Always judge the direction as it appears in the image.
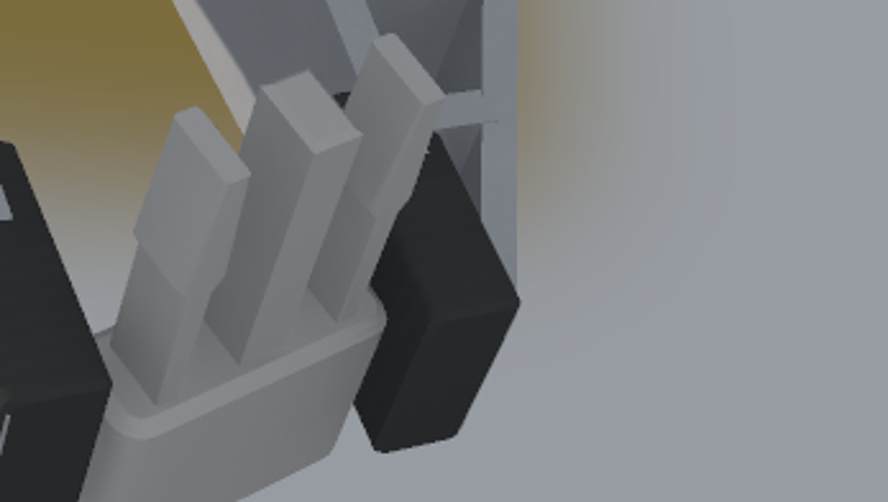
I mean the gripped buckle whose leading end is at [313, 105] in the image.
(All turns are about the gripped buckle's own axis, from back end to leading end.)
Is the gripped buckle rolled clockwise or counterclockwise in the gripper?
counterclockwise
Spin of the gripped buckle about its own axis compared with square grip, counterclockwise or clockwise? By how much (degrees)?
counterclockwise, 14°
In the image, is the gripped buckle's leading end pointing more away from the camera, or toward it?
toward
